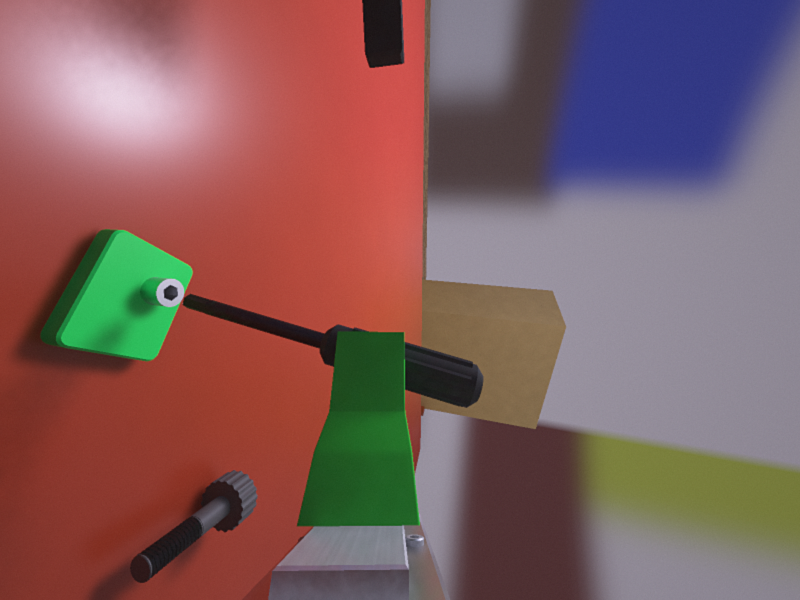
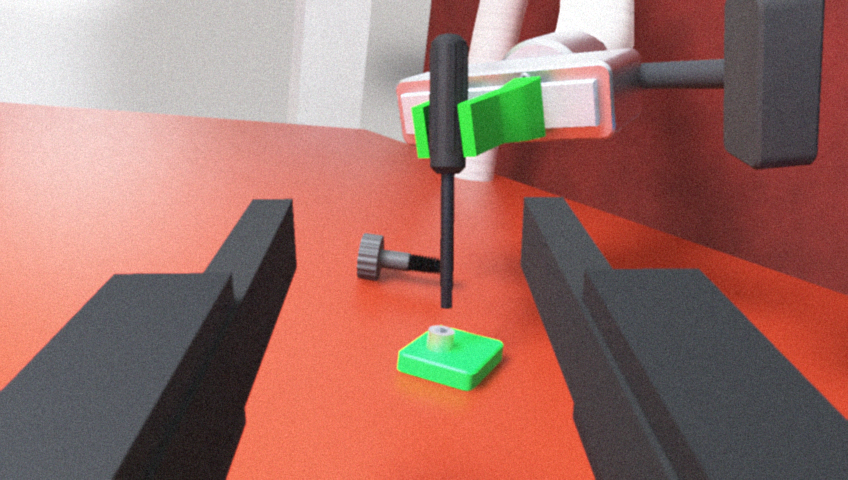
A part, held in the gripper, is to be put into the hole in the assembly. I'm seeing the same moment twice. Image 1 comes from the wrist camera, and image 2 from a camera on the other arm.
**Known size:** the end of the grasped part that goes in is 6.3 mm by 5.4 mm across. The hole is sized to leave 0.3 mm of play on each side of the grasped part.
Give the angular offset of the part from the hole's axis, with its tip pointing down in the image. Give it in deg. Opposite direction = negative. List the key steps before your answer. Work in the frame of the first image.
Tip at (188, 300)
50 mm back along its center line: (299, 334)
If it were straight, that would be at (295, 314)
The difference has a component of 20.3 px down in the image
At about 2.6 px/mm, that's 20.3 / 2.6 = 7.8 mm
Its rear end leans asin(7.8 / 50) = 9° that way, so its tip points up in the image
So: -9
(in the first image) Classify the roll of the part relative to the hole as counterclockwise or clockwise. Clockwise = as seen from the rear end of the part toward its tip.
clockwise
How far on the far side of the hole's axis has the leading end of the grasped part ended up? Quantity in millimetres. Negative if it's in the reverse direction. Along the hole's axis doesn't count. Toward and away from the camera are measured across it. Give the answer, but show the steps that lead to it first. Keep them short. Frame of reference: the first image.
The first image: tip at (188, 300), hole at (170, 292)
The second image: tip at (446, 308), hole at (441, 330)
Let g be the gap along the axis, d the offset away from the first image's camera, and s the offset downward in the first image
s ≈ 2.4 mm
In the first image it looks 6.0 mm out along the axis: 0.64 g + 0.77 d - 0.01 s = 6.0
In the second image it looks 10.3 mm out along the axis: 0.94 g + 0.03 d + 0.35 s = 10.3
Solving: g = 10.1 mm, d = -0.6 mm
So: -0.6
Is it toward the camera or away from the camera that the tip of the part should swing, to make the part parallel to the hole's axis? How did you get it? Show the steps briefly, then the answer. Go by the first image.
If it were straight, the part would be seen about 42° from end-on
It's seen about 50° from end-on
Its rear end leans 50 - 42 = 8° away from the camera, so its tip points toward the camera
So: away
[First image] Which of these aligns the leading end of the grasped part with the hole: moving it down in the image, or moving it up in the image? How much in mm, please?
up, 2.4 mm
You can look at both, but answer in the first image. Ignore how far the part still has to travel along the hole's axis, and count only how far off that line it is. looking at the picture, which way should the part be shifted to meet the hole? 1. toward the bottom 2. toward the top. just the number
2
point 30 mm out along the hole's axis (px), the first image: (230, 299)
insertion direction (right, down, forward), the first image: [-0.97, -0.10, 0.23]
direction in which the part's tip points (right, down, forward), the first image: [-0.96, -0.27, 0.10]
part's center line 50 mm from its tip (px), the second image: (447, 198)
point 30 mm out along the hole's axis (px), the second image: (449, 267)
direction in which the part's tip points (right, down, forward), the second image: [-0.01, 1.00, 0.05]
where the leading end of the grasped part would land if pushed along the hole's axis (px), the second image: (443, 328)
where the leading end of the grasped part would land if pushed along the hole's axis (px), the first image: (168, 298)
